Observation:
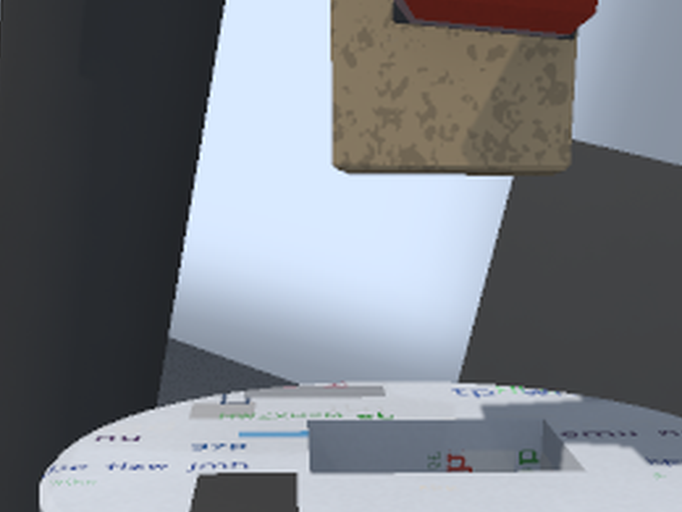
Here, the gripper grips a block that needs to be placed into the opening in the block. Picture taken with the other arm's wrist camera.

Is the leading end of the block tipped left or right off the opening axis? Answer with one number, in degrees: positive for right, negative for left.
0.3
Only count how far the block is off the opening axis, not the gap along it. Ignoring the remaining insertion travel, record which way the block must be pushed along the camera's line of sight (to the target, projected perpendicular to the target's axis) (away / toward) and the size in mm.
Toward, 7.3 mm
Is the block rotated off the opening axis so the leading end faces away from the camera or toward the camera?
Toward
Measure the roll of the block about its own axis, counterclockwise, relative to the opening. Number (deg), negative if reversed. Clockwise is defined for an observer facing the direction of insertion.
-7.6
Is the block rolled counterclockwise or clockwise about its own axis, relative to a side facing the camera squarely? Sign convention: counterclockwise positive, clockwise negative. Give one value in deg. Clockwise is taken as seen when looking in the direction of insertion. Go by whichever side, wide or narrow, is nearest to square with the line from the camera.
-0.1
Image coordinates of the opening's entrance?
(436, 444)
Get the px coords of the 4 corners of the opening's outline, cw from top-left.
(307, 420), (543, 418), (586, 471), (310, 474)
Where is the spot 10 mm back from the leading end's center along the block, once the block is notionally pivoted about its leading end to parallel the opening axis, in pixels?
(453, 67)
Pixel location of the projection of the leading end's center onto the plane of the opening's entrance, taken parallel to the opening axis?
(441, 427)
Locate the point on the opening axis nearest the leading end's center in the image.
(445, 176)
